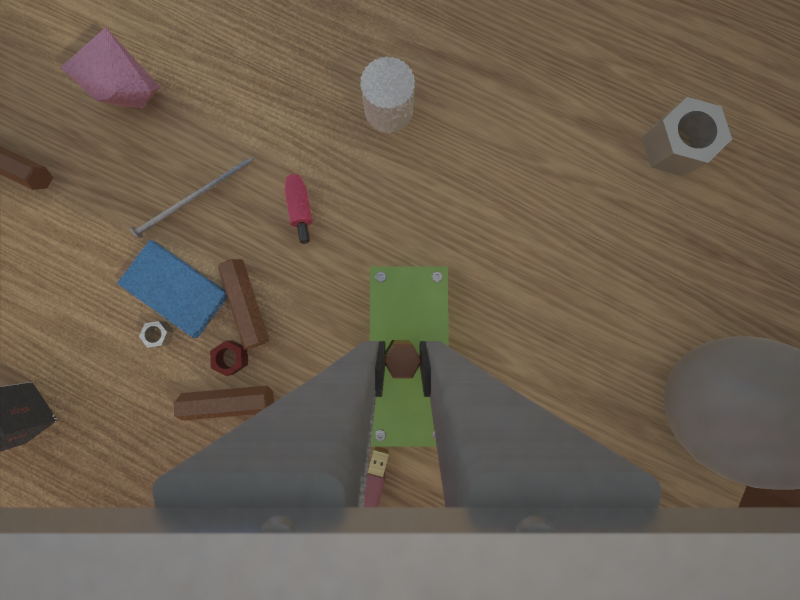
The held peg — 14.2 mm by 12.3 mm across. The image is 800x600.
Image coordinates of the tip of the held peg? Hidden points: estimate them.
(402, 352)

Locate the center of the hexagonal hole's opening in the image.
(399, 352)

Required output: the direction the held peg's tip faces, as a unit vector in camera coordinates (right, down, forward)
[0.00, 0.08, 1.00]

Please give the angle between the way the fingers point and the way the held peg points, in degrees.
17 degrees

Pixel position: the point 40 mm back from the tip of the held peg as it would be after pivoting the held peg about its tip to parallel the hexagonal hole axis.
(402, 359)

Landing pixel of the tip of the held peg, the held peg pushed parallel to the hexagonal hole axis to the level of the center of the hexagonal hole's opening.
(402, 352)

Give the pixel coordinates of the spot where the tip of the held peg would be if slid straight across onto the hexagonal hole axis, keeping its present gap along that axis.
(399, 353)

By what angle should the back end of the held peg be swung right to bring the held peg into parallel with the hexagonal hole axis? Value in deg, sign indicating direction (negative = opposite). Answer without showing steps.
0

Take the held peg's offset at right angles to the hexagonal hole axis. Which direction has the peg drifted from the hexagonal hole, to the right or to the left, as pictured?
It has drifted to the right.

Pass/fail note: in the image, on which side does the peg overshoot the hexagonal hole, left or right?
Right

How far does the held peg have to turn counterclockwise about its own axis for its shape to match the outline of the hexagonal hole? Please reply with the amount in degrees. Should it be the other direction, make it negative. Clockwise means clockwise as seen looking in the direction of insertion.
0
